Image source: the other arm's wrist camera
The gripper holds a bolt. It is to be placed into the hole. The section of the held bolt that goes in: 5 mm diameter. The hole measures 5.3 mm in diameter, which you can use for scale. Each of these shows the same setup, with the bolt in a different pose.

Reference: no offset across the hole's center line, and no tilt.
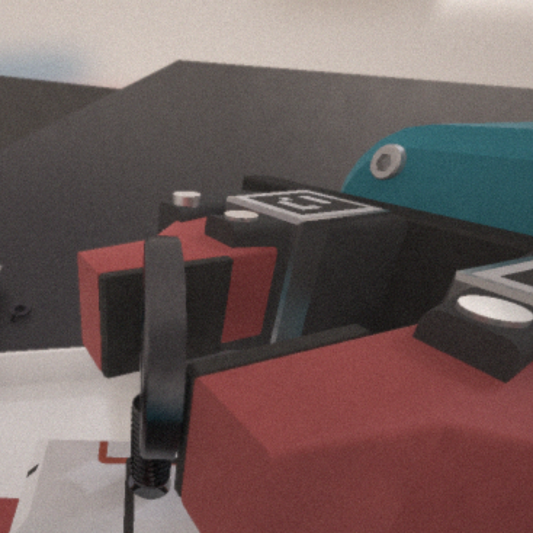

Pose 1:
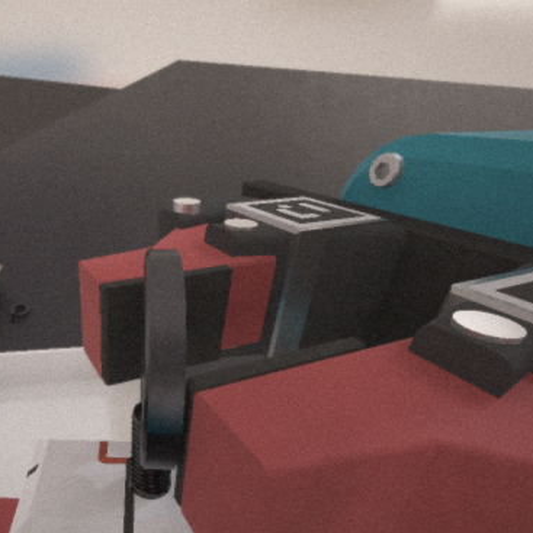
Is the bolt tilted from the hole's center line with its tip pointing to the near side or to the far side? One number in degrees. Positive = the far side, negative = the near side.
0
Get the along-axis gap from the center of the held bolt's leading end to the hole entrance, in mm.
0 mm

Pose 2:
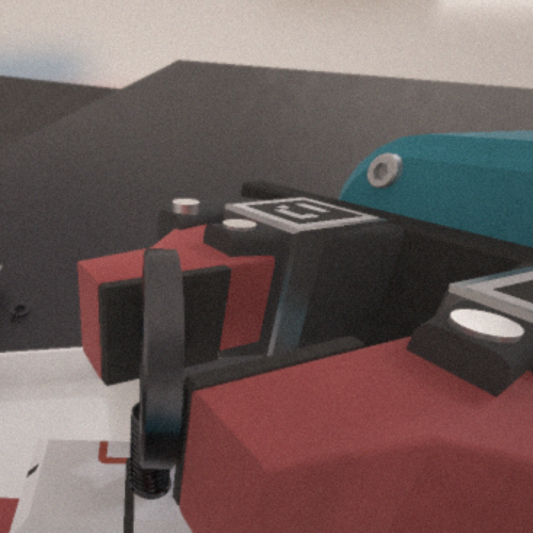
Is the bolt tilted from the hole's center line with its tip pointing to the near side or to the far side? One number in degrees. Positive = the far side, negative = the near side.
0
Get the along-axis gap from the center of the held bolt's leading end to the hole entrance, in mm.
0 mm

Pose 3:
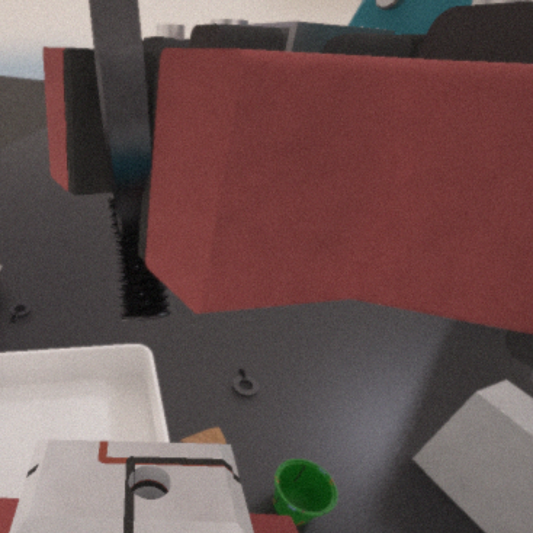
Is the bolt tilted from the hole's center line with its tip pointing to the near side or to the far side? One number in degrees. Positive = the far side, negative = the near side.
-18
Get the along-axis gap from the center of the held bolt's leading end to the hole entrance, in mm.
22 mm
